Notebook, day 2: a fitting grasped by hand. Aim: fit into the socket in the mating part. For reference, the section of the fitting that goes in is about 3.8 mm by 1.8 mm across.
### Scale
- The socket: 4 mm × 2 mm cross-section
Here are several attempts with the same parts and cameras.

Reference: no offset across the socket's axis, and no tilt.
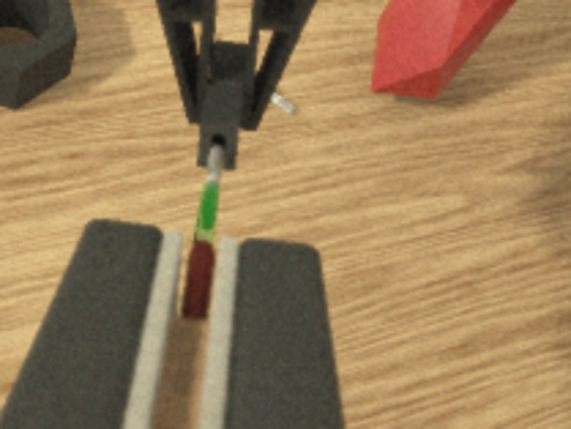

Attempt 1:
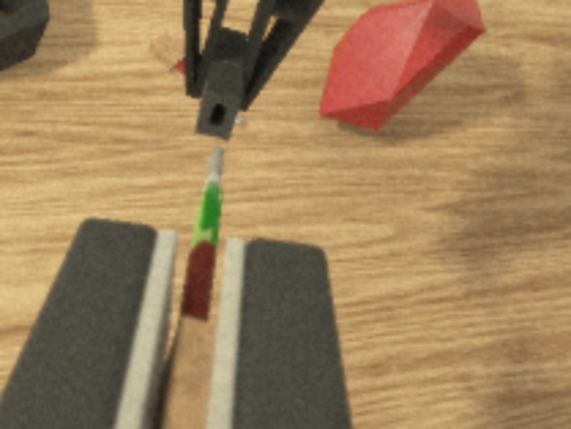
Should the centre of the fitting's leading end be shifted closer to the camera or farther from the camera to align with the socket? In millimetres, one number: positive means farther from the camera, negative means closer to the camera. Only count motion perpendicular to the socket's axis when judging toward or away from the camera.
+1.5

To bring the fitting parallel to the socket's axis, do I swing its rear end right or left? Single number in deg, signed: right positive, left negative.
+1

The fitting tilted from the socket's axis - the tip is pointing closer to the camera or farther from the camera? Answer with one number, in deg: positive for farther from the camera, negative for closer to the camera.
-3

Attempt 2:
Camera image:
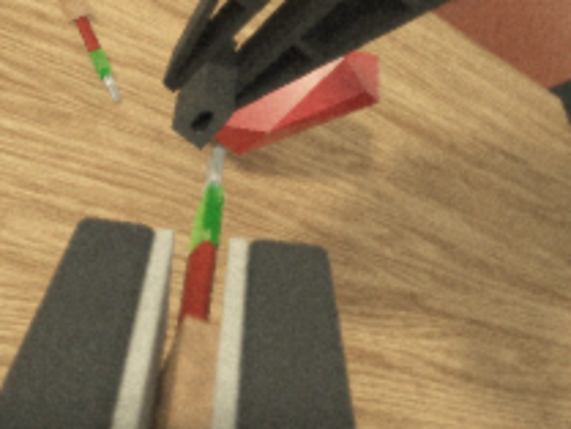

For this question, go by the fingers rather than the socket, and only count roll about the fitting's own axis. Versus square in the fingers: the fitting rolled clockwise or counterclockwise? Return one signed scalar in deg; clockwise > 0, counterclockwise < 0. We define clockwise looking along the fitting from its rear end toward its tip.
+16

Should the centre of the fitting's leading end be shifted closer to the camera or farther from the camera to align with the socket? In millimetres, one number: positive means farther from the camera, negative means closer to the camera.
-2.2

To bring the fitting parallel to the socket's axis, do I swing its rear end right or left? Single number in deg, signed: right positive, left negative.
+2

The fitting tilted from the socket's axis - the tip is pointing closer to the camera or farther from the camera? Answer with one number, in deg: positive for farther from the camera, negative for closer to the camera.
-3

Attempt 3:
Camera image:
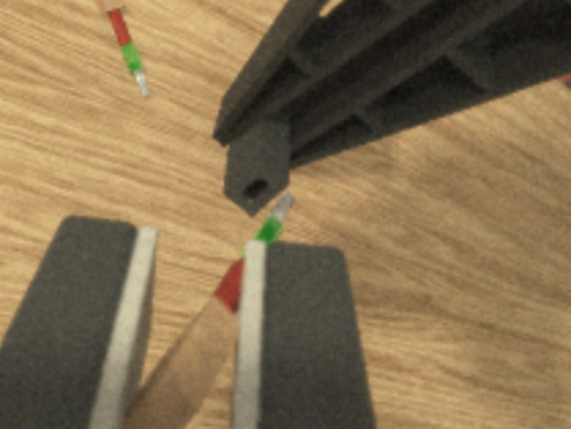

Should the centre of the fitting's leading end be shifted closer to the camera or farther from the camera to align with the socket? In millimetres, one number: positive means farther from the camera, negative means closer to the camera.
-1.7

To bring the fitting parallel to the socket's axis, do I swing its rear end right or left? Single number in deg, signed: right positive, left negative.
+16

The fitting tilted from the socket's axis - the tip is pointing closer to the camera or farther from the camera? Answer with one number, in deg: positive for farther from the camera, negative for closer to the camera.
+14

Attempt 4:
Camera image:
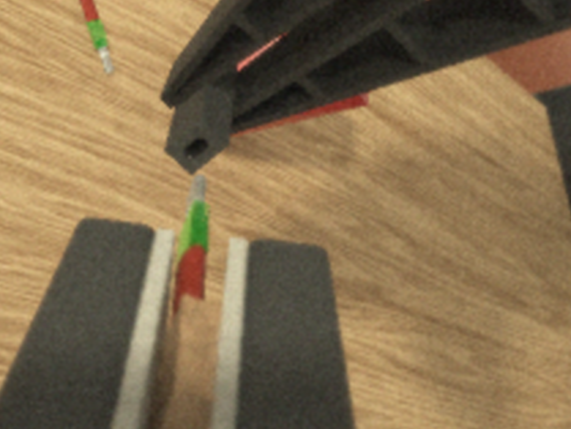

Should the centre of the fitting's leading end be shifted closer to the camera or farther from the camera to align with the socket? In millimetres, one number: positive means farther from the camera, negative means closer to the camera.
-3.4

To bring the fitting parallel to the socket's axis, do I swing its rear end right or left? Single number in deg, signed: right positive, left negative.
-3

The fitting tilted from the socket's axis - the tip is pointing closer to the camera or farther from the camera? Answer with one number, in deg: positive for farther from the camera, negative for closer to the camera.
+12
